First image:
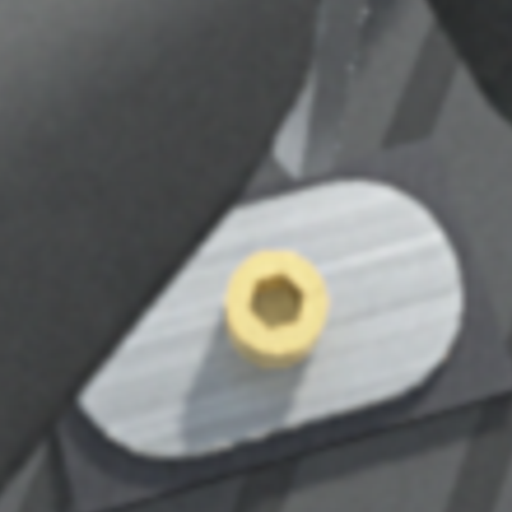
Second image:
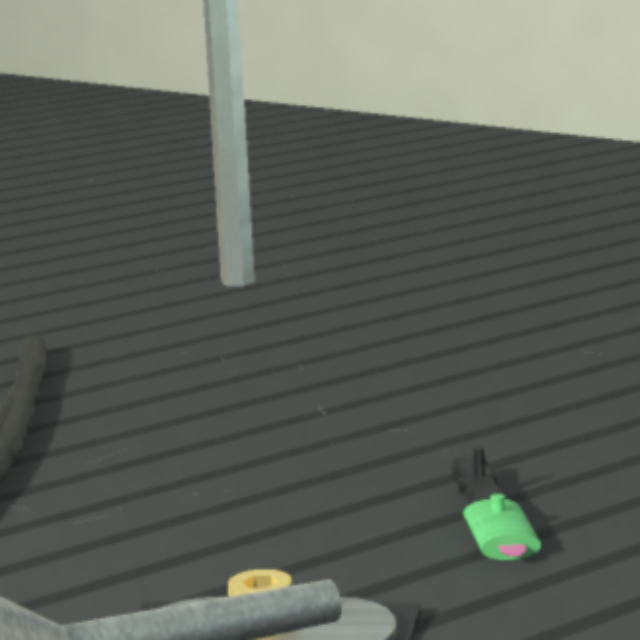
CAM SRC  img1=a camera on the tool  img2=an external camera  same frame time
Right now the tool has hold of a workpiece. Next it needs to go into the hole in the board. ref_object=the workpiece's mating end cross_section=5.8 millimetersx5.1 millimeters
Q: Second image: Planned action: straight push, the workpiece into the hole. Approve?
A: Yes. It's lined up and straight, so push it straight in.
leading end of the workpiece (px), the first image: [306, 149]
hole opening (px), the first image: [276, 300]
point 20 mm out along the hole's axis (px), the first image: [285, 254]
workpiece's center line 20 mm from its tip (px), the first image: [318, 72]
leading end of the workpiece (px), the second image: [238, 283]
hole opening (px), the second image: [259, 581]
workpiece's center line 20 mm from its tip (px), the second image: [231, 170]
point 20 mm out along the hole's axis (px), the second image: [251, 477]
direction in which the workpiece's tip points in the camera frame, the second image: [0.03, 0.94, 0.33]
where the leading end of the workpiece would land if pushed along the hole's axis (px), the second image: [259, 581]
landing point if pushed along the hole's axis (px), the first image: [276, 301]
